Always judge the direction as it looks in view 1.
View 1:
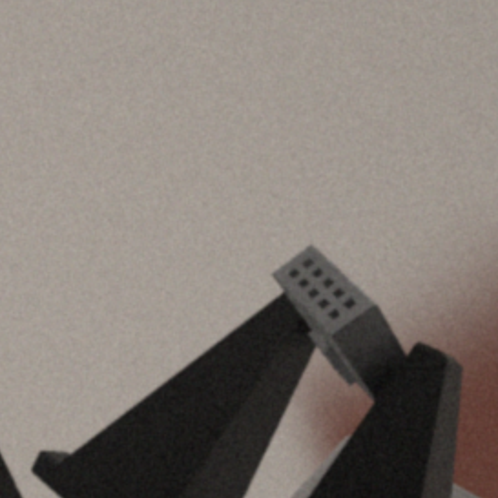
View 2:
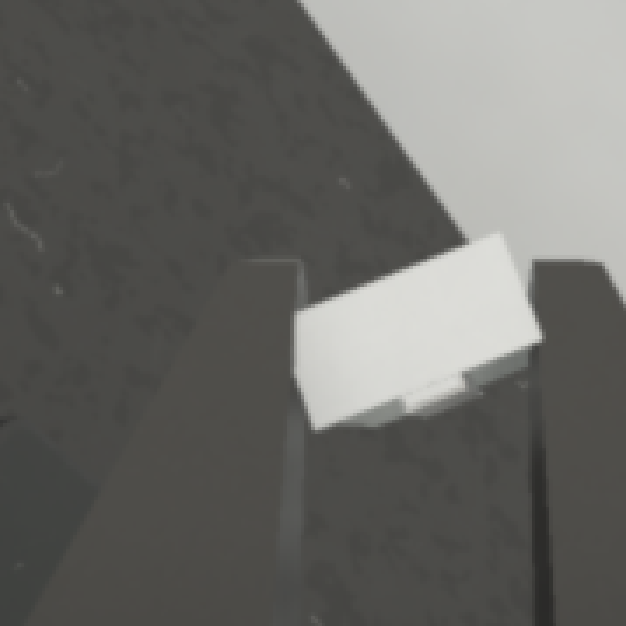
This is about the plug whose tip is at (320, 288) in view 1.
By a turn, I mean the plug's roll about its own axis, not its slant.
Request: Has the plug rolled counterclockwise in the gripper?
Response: no
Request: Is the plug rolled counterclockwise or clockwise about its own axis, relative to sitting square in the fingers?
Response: clockwise
